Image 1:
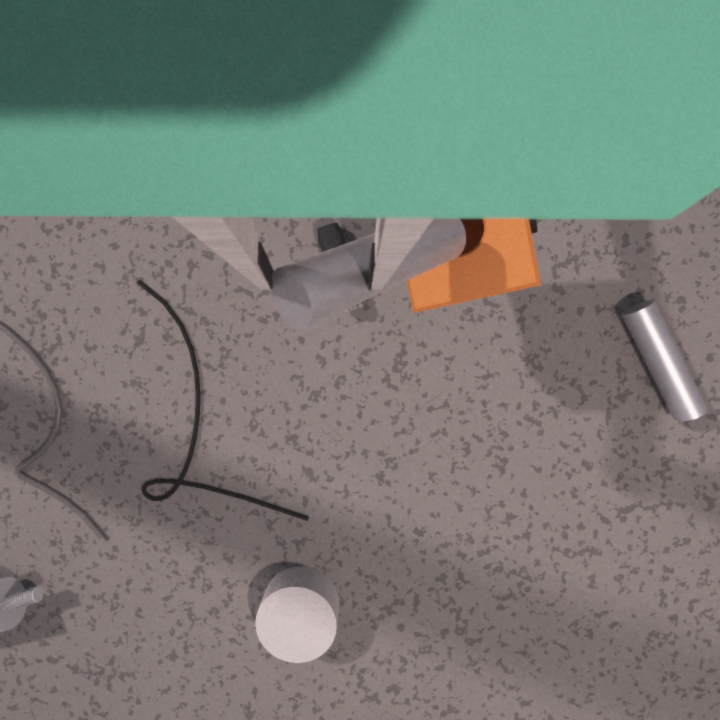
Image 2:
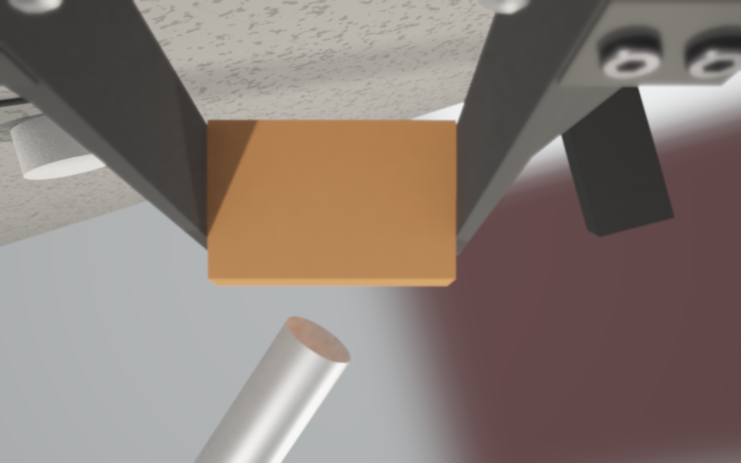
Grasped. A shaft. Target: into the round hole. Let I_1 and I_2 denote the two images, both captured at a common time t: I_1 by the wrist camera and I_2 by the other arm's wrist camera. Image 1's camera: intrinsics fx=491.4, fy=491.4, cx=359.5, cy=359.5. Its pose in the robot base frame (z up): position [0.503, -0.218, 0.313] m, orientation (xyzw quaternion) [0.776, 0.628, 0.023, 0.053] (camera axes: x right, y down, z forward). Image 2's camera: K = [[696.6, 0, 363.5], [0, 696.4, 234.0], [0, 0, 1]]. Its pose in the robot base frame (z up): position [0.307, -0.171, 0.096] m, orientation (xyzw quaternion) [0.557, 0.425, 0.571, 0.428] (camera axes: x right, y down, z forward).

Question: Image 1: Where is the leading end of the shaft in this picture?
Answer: x=445, y=235

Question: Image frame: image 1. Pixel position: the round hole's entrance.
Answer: x=457, y=229

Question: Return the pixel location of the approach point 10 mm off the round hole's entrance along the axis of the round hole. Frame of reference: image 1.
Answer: x=454, y=226

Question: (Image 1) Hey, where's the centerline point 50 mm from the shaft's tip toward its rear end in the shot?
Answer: x=349, y=274

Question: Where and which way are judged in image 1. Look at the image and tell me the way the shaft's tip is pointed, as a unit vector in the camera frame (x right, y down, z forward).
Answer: [0.71, -0.40, 0.58]

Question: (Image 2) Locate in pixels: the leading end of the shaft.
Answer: x=318, y=339

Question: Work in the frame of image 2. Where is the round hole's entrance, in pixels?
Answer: x=332, y=277

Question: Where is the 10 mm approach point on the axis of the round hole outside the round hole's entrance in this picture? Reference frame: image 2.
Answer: x=332, y=317

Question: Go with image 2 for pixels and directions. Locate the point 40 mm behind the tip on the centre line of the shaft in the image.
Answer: x=238, y=459

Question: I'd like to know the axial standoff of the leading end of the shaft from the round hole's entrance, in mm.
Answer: 15.8 mm

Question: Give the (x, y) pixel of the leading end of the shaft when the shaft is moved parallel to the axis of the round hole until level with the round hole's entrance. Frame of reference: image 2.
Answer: x=318, y=276

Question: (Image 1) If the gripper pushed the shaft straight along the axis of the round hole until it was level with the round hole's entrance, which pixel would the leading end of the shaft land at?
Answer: x=450, y=238

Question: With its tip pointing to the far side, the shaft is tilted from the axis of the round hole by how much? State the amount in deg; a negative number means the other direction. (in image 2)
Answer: -14

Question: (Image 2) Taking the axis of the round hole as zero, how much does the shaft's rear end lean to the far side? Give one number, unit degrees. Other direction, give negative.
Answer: +14

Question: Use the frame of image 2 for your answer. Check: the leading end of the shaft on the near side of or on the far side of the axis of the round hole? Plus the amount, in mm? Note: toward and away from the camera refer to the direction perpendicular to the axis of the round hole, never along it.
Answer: far side, 3.0 mm

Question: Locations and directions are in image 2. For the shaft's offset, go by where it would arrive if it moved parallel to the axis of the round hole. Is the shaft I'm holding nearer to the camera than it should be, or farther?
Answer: It's farther than it should be.
